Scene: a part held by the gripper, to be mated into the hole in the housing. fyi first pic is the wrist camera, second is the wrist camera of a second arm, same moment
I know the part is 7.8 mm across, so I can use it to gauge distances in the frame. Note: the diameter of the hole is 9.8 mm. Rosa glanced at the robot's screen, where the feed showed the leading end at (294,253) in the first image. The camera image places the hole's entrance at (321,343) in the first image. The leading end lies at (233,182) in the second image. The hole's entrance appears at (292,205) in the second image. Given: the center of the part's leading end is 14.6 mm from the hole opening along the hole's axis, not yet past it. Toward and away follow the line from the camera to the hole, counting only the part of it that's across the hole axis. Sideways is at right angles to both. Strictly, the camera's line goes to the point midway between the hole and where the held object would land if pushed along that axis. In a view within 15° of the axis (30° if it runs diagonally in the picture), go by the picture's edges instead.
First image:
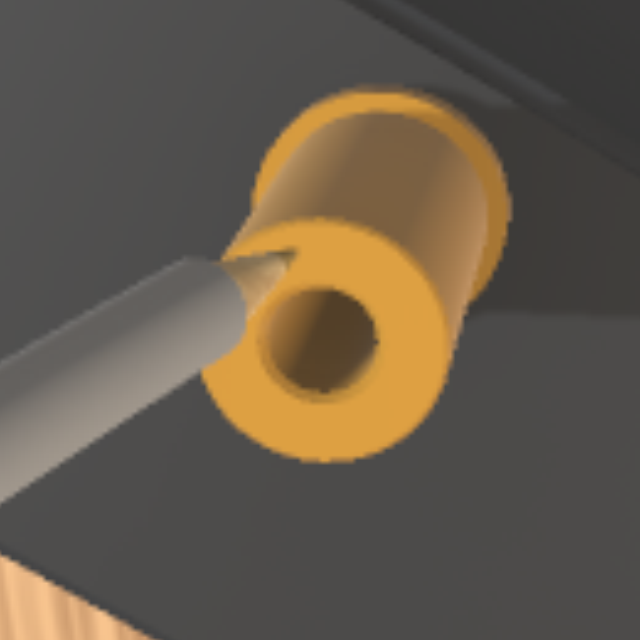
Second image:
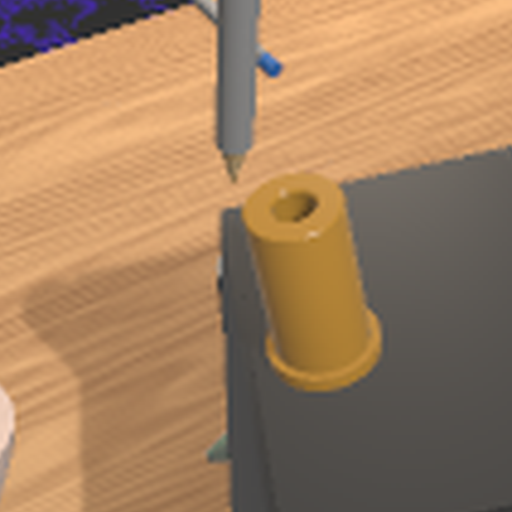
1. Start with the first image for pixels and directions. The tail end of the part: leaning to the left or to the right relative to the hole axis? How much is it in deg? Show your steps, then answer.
Leading end at (294,253)
30 mm back along its center line: (85,378)
If it were straight, that would be at (222,384)
The difference has a component of 128.0 px to the left
At about 14.82 px/mm, that's 128.0 / 14.82 = 8.6 mm
Its tail end leans asin(8.6 / 30) = 17° that way, so its leading end points to the right
Answer: left, 17 deg
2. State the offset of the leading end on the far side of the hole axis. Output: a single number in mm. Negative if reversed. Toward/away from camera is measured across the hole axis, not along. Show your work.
The first image: leading end at (294,253), hole at (321,343)
The second image: leading end at (233,182), hole at (292,205)
Let g be the gap along the axis, d the offset away from the first image's camera, and s the offset to the right in the first image
s ≈ -5.3 mm
In the first image it looks -5.7 mm out along the axis: 0.36 g + 0.93 d + 0.04 s = -5.7
In the second image it looks 7.3 mm out along the axis: 0.77 g + 0.05 d + 0.64 s = 7.3
Solving: g = 14.6 mm, d = -11.6 mm
Answer: -11.6
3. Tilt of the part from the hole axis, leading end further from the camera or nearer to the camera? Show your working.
Leading end at (294,253)
30 mm back along its center line: (85,378)
If it were straight, that would be at (222,384)
The difference has a component of 63.8 px further from the camera
At about 13.71 px/mm, that's 63.8 / 13.71 = 4.7 mm
Its tail end leans asin(4.7 / 30) = 9° that way, so its leading end points nearer to the camera
Answer: nearer
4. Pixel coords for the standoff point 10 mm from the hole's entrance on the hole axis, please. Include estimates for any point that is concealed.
(303,383)
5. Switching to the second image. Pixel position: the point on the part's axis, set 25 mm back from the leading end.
(235,107)
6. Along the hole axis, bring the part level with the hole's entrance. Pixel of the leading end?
(246,234)
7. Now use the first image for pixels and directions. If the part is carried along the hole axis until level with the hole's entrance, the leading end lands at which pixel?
(321,203)
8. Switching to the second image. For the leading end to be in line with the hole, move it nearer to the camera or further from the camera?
further
